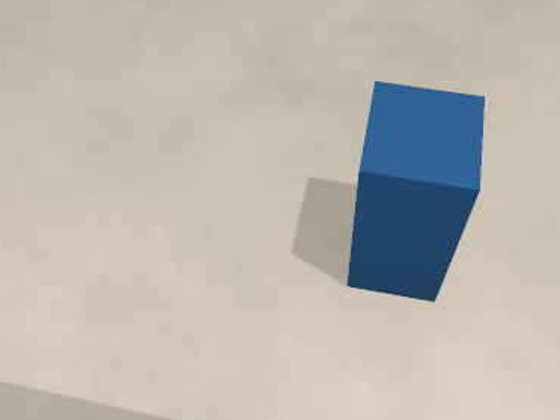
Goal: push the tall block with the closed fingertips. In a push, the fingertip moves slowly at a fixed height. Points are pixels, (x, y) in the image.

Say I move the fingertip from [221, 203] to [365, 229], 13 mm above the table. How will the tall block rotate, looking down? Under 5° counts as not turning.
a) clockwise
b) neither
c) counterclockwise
b
